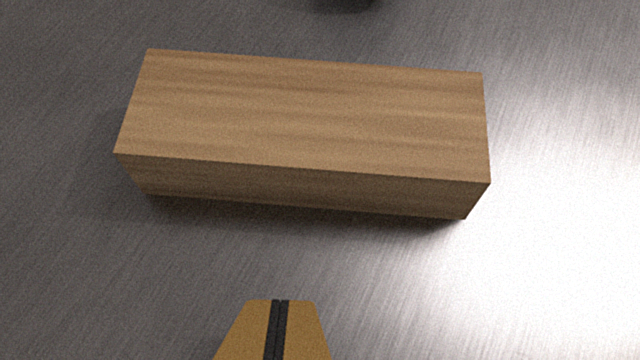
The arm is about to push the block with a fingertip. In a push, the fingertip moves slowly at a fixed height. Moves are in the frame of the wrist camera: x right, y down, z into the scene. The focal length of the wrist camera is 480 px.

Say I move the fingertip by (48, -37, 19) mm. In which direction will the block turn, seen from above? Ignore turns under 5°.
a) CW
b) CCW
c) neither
b
